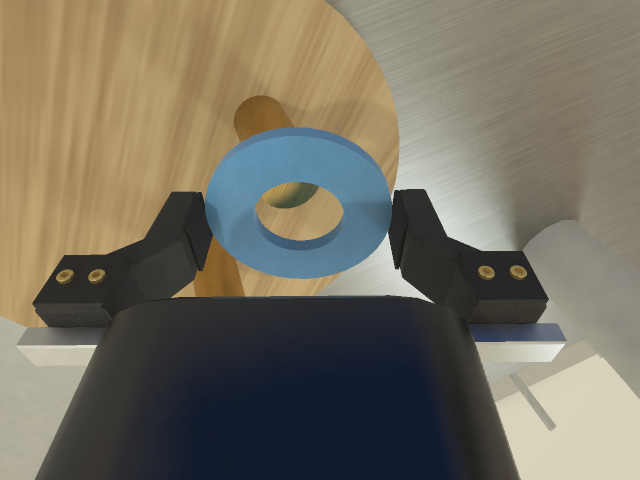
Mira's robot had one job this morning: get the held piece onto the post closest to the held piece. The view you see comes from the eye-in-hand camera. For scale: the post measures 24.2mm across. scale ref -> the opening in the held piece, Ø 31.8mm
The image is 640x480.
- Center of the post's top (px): (290, 183)
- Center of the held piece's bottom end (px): (299, 208)
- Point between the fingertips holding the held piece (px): (299, 212)
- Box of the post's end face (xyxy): [259, 154, 321, 208]
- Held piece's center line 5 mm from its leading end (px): (299, 218)
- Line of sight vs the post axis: 39 degrees
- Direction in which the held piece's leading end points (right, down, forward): [0.00, -0.69, 0.73]
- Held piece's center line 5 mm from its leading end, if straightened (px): (304, 217)
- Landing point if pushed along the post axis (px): (291, 191)
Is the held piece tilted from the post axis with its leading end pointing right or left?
Right
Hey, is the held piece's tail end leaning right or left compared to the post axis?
Left
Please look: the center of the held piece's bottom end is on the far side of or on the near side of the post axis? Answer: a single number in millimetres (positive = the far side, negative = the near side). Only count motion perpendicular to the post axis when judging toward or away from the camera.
3.9
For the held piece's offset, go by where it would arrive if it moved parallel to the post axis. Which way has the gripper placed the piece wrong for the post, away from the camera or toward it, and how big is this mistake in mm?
Away from the camera, 3.9 mm.
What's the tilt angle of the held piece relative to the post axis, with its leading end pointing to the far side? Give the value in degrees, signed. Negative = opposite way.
7
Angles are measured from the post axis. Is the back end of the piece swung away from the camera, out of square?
No
